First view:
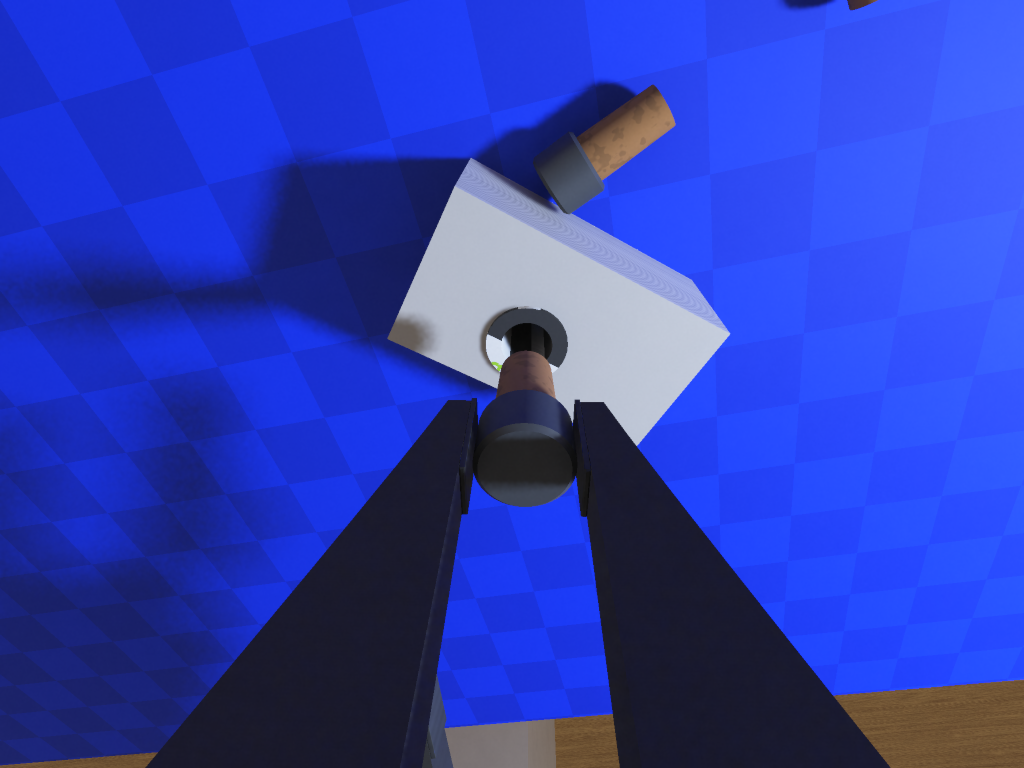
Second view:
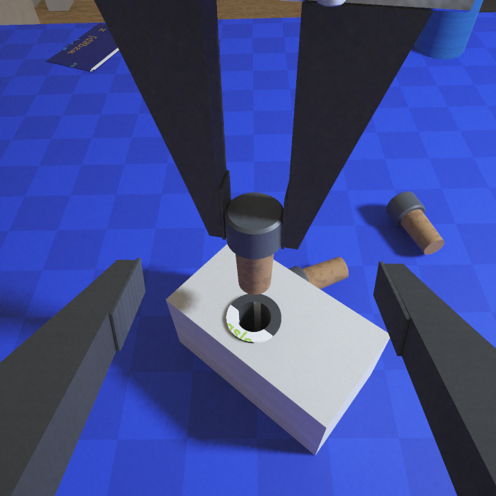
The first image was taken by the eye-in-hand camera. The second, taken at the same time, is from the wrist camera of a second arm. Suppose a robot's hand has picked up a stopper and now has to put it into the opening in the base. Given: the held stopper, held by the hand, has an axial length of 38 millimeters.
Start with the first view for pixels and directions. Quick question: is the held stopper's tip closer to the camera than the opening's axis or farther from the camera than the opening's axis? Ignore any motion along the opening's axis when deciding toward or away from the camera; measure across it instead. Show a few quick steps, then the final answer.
The first view: tip at [526, 373], opening at [526, 346]
The second view: tip at [254, 281], opening at [253, 316]
Let g be the gap along the axis, d the offset away from the first view's camera, and s the offset to the right in the first view
s ≈ -0.1 mm
In the first view it looks 6.8 mm out along the axis: 0.47 g + 0.88 d = 6.8
In the second view it looks 13.5 mm out along the axis: 0.49 g - 0.85 d - 0.21 s = 13.5
Solving: g = 21.2 mm, d = -3.6 mm
So: Closer

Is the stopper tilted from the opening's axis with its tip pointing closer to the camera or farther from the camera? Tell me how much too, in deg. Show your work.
Tip at [526, 373]
30 mm back along its center line: [525, 444]
If it were straight, that would be at [525, 451]
The difference has a component of 6.3 px closer to the camera
At about 3.96 px/mm, that's 6.3 / 3.96 = 1.6 mm
Its tail end leans asin(1.6 / 30) = 3° that way, so its tip points farther from the camera
So: 3° farther

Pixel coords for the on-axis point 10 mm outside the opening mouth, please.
[526, 363]

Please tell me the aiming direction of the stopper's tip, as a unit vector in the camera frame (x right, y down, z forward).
[0.03, -0.48, 0.87]

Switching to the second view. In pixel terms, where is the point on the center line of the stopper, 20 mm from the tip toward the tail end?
[254, 247]

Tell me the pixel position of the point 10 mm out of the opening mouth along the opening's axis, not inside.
[253, 304]

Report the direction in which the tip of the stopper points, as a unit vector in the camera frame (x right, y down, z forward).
[0.01, 0.66, 0.75]

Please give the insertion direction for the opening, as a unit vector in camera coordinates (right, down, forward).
[0.03, 0.62, 0.78]

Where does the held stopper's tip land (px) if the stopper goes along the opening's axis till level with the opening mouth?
[255, 309]

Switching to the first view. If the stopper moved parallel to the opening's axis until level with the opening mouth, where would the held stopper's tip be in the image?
[526, 334]

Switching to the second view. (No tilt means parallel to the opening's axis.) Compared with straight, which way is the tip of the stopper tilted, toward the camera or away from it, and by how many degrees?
Toward the camera, 3°

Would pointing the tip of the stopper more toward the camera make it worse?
Yes
